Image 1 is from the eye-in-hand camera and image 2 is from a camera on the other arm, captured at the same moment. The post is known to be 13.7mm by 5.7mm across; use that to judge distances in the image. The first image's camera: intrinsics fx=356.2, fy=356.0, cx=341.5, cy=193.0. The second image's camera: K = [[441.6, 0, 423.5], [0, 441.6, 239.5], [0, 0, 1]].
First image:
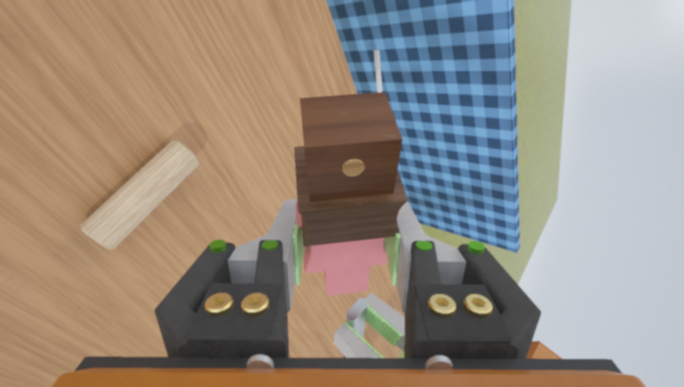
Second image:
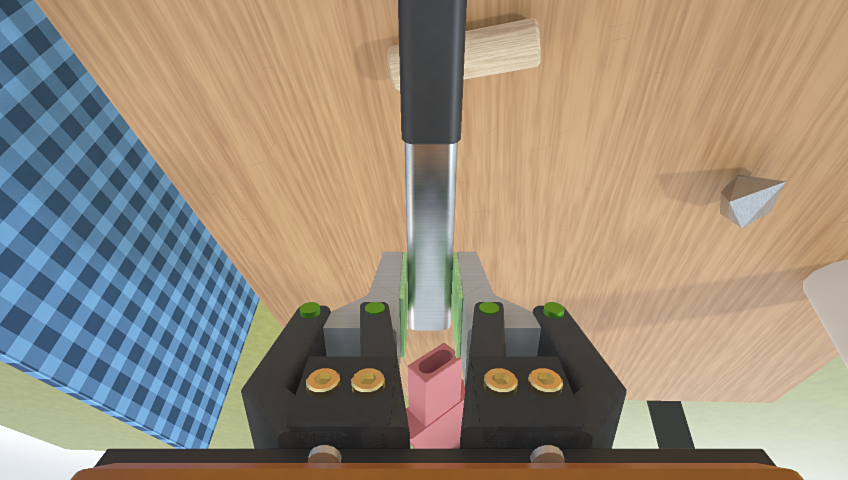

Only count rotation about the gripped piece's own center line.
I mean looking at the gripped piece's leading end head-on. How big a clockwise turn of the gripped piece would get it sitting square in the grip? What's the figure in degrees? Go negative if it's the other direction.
-7.6
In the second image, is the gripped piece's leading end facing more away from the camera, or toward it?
Toward
